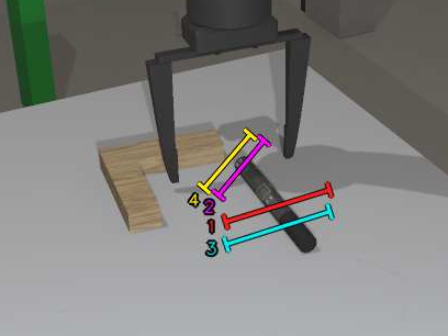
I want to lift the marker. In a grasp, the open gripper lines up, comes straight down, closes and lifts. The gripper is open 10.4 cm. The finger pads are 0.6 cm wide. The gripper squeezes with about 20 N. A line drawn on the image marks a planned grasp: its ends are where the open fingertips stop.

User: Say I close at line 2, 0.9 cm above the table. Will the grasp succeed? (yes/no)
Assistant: no
